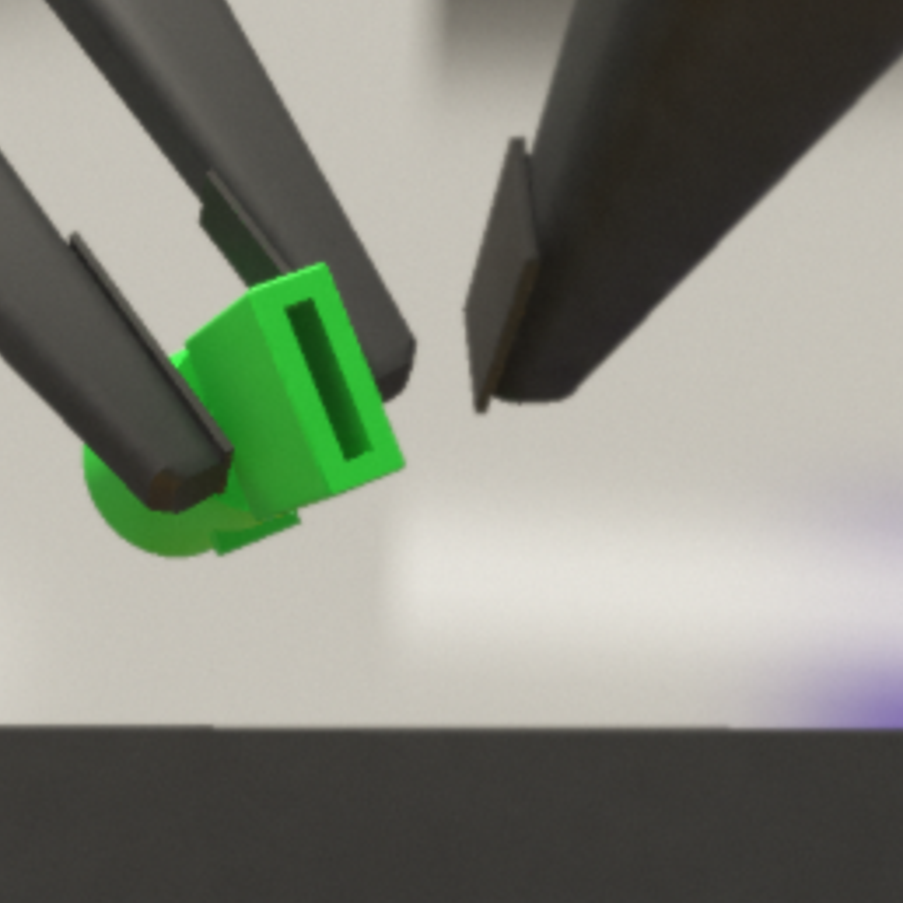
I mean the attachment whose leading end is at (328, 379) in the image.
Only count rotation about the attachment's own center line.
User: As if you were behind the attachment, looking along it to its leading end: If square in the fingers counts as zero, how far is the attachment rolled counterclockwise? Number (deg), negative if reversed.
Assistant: +6

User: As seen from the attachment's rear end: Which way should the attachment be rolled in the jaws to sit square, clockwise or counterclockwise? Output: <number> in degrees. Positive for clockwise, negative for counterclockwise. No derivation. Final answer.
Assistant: +6

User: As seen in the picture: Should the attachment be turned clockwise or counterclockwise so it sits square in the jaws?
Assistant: counterclockwise

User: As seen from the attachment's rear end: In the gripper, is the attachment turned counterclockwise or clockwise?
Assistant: counterclockwise
